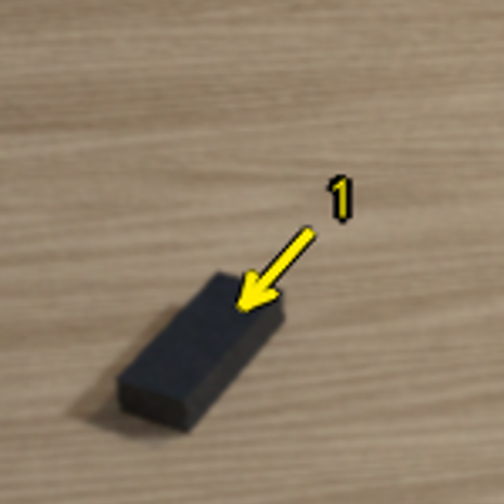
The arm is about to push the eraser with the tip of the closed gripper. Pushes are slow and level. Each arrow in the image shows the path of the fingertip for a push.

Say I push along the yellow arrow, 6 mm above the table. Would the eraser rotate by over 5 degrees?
No.
